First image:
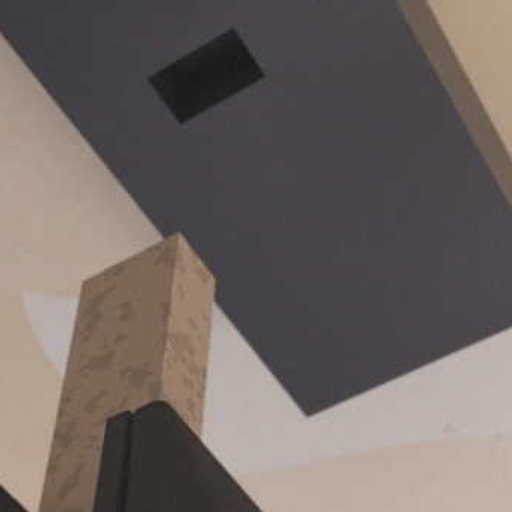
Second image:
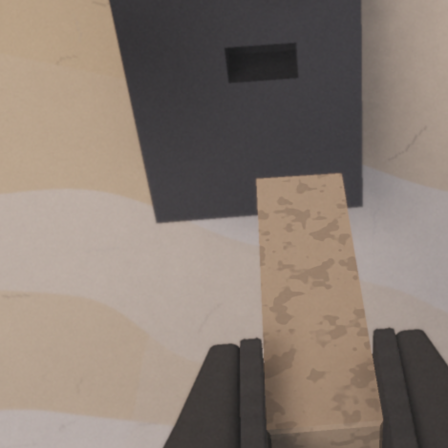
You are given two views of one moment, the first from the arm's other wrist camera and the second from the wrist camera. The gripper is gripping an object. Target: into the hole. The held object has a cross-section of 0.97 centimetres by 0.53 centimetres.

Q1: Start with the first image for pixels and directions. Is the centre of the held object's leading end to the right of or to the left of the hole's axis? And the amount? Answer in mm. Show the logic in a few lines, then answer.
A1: Tip at x=149, y=278, hole at x=206, y=77
Gap along the axis ≈ 30.2 mm
Pushed straight in, it lands at x=175, y=91
Its miss has a component of 29.0 px to the left
Scale that way ≈ 10.36 px/mm
Offset = 29.0 / 10.36 = 2.8 mm
So: left, 2.8 mm
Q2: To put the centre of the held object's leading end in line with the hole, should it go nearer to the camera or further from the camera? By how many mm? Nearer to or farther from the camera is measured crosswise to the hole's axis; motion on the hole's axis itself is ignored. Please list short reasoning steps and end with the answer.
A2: The first image: tip at x=149, y=278, hole at x=206, y=77
The second image: tip at x=299, y=192, hole at x=262, y=63
Let g be the gap along the axis, d the offset away from the first image's camera, and s the offset to the right in the first image
s ≈ -2.8 mm
In the first image it looks 16.3 mm out along the axis: 0.48 g + 0.88 d + 0.02 s = 16.3
In the second image it looks 15.0 mm out along the axis: 0.49 g - 0.67 d - 0.56 s = 15.0
Solving: g = 30.3 mm, d = 2.1 mm
So: nearer, 2.1 mm
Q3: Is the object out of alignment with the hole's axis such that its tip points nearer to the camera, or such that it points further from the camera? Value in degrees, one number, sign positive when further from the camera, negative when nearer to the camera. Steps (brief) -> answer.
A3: If it were straight, the object would be seen about 37° from end-on
It's seen about 37° from end-on
Its rear end leans 37 - 37 = 0°
So: 0
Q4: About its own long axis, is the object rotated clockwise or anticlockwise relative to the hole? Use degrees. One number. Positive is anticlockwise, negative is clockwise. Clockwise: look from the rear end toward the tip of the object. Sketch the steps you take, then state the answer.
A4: Across its tip, its midline runs from x=102, y=301 to x=197, y=254
Matched to the hole, that would run from x=102, y=302 to x=197, y=253
So it's rolled about 1° clockwise
So: -1
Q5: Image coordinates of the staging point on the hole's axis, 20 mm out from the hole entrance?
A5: x=193, y=193
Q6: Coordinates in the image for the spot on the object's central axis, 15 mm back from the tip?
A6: x=132, y=397
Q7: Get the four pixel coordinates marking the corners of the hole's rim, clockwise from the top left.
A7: x=146, y=78, x=233, y=27, x=265, y=76, x=180, y=124
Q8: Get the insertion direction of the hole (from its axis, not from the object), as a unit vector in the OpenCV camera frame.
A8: [0.00, -0.75, 0.66]
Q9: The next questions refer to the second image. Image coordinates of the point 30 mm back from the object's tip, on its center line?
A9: x=321, y=399
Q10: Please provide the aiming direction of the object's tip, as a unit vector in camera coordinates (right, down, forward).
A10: [-0.09, -0.64, 0.76]
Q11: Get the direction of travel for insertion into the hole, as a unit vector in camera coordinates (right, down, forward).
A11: [-0.09, -0.64, 0.76]
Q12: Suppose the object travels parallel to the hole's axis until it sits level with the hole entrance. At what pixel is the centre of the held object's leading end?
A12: x=286, y=63
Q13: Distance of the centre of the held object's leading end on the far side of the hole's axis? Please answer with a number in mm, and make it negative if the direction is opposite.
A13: 0.3
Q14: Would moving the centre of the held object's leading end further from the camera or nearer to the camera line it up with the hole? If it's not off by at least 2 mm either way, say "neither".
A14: neither
